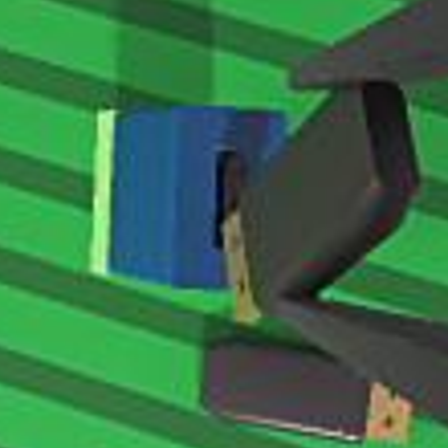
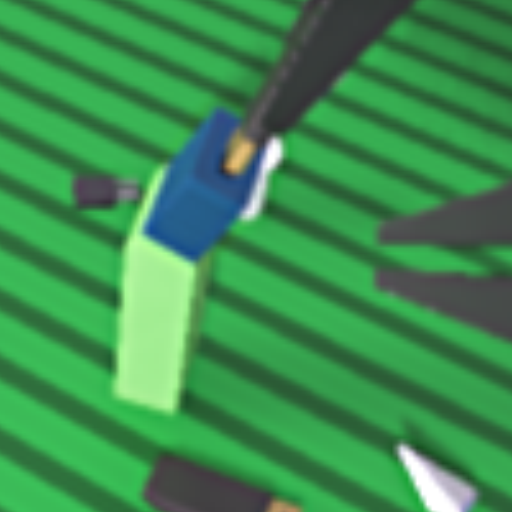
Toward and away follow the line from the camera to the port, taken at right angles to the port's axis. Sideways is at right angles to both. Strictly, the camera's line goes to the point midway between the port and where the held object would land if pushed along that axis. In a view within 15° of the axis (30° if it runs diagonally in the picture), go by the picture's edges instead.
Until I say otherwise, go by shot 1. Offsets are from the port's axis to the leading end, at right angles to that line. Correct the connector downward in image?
No
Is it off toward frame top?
No
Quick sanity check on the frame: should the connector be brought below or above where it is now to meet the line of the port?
Above
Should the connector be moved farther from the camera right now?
Yes
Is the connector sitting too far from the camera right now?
No
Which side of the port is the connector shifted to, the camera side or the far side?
The camera side, 1.1 mm.
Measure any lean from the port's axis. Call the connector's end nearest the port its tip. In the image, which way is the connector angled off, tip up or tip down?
Tip down
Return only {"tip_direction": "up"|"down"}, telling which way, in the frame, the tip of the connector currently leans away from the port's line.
{"tip_direction": "down"}
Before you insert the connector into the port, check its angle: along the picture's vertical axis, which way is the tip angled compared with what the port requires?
Down
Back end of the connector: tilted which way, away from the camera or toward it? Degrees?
Toward the camera, 4°
